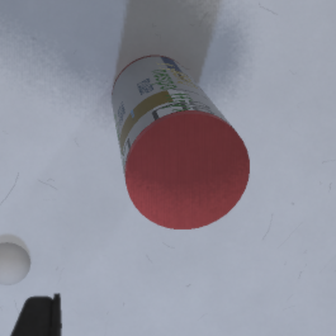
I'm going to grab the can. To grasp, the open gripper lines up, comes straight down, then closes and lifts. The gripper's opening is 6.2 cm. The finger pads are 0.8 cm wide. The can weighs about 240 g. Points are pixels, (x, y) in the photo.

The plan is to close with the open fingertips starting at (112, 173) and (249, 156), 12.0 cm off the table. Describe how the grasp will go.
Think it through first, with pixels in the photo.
Way in: clear.
The fingers overlap it by 1.4 cm from their tips.
Width at the pads: 5.2 cm
Once gripped, the pads press on it head-on.
Weight: about 240 g
Center of mass: (166, 128), 0.2 cm horizontally from the middle of where it's gripped
The pads can hold that.
Answer: It's held firmly, and lifts cleanly.
